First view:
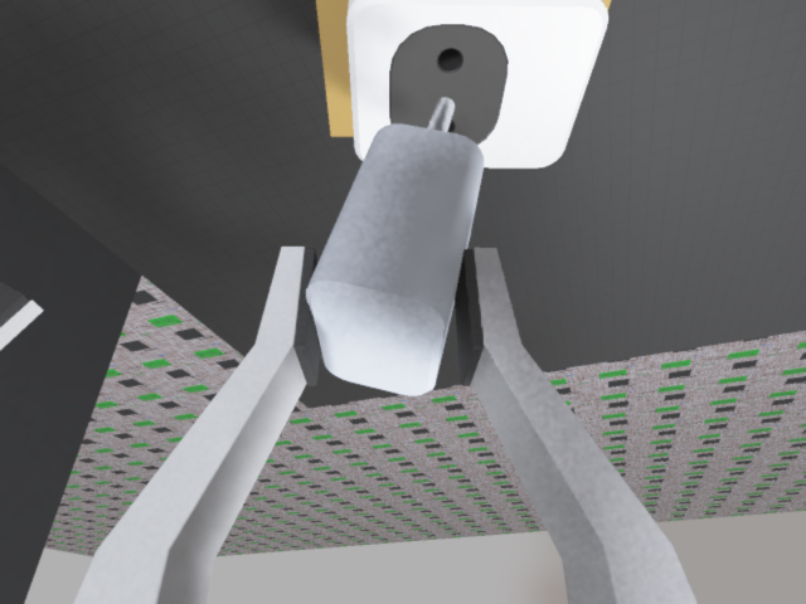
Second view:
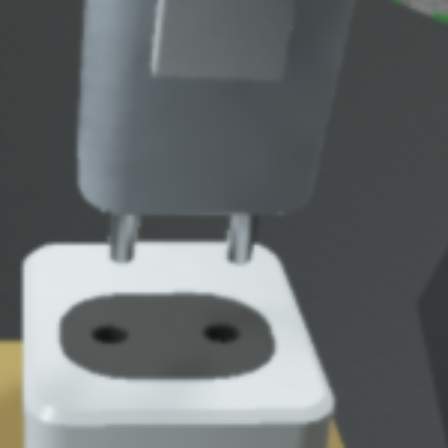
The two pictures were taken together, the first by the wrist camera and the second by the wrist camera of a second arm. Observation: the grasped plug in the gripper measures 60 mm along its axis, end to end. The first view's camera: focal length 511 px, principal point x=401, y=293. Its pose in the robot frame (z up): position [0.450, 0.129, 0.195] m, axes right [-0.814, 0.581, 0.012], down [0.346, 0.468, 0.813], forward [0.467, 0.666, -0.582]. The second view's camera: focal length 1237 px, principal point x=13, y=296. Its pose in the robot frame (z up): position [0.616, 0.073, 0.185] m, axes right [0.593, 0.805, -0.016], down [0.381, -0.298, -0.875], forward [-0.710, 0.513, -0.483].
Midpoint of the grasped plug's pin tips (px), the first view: x=442, y=138
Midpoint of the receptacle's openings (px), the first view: x=446, y=96
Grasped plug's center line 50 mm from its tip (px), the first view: x=387, y=307
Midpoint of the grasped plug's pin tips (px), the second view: x=179, y=258
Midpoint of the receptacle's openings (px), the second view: x=165, y=333
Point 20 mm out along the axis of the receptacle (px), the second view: x=170, y=227
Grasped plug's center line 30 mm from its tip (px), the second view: x=199, y=106
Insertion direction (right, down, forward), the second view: [0.02, 0.88, 0.48]
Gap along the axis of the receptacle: 15.3 mm
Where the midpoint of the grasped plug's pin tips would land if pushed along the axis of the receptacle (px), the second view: x=175, y=339
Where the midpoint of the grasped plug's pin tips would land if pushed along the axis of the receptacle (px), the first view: x=438, y=101
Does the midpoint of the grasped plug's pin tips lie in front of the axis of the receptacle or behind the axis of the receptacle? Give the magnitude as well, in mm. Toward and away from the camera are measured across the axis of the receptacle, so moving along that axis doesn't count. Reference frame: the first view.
Behind, 1.1 mm
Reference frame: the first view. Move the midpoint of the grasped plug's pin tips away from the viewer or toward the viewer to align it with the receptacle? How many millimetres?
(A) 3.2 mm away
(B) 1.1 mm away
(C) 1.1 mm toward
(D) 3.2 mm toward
C
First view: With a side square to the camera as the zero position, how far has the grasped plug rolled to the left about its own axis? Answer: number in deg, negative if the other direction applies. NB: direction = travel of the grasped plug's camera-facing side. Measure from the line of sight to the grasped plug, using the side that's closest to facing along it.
10
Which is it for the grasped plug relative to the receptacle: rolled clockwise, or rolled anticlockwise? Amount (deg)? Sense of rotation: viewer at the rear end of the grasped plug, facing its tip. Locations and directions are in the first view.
0 deg
